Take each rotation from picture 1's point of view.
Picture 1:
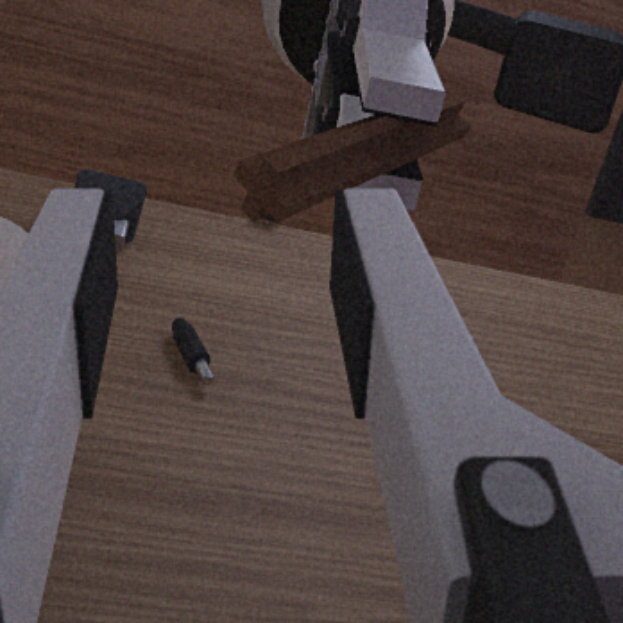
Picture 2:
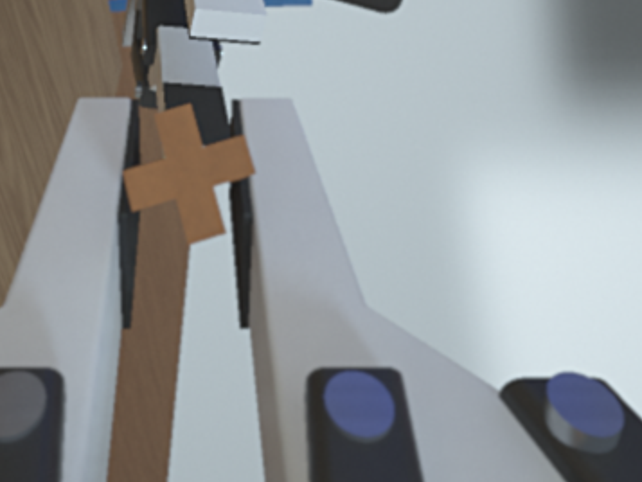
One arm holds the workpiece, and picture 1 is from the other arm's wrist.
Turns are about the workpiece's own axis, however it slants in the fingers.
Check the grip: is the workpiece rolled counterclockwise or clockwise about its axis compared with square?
clockwise
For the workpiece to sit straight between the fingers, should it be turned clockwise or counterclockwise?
counterclockwise
